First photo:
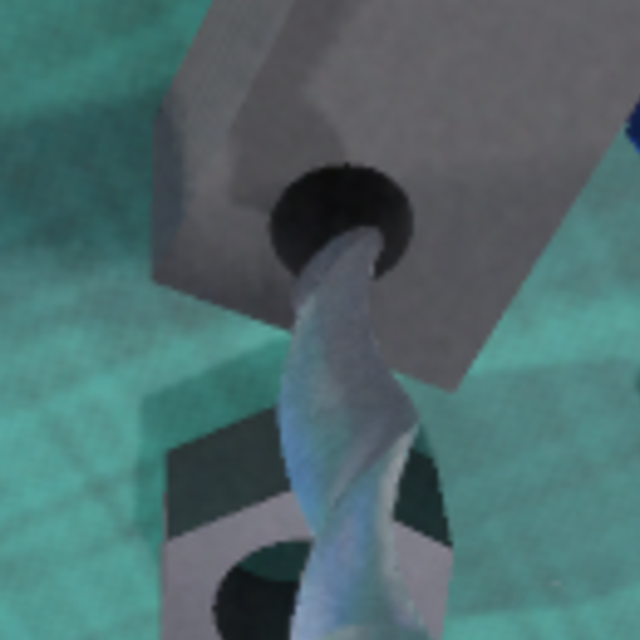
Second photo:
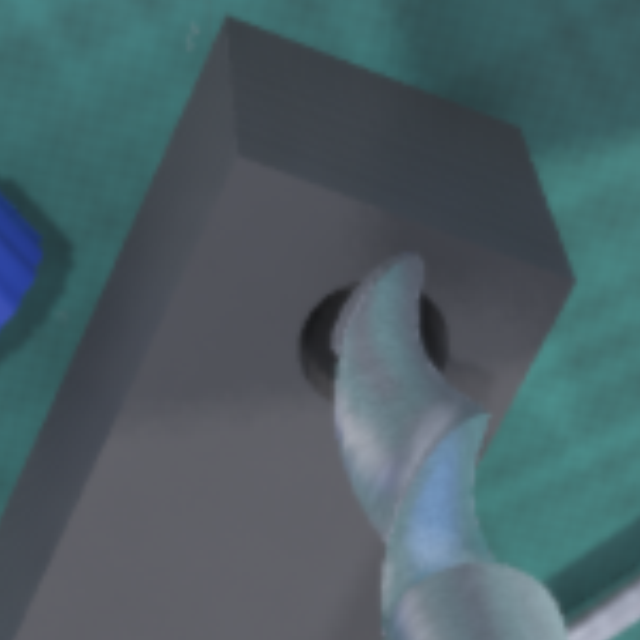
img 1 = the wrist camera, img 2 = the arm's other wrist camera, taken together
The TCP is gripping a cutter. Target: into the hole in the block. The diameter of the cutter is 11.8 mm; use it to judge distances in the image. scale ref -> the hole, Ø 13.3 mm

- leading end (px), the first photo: (336, 270)
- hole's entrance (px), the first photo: (341, 227)
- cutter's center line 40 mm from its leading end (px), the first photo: (362, 575)
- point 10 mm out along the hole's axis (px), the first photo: (350, 284)
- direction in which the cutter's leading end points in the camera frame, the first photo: [0.05, -0.57, 0.82]
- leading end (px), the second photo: (378, 306)
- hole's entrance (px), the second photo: (373, 347)
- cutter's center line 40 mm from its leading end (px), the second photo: (448, 553)
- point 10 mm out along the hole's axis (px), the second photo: (385, 408)
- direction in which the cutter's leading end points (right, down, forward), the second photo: [-0.05, -0.33, 0.94]
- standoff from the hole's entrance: 0.6 mm
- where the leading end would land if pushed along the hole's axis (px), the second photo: (377, 303)
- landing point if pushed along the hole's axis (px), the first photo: (336, 267)
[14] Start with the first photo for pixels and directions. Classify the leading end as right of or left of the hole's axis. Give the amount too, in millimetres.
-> left, 1.0 mm
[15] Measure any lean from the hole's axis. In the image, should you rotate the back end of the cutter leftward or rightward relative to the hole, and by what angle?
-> Rightward, 2°
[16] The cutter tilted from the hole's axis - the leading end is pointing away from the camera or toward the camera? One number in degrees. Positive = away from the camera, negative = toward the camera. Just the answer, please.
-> -4
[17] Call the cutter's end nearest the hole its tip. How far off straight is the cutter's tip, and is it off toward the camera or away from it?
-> 4°, toward the camera
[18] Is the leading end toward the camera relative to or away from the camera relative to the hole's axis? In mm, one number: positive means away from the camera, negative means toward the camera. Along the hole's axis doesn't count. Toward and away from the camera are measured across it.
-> 4.2
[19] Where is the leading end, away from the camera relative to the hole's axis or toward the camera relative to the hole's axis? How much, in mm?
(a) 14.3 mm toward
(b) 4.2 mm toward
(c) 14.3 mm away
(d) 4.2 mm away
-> d
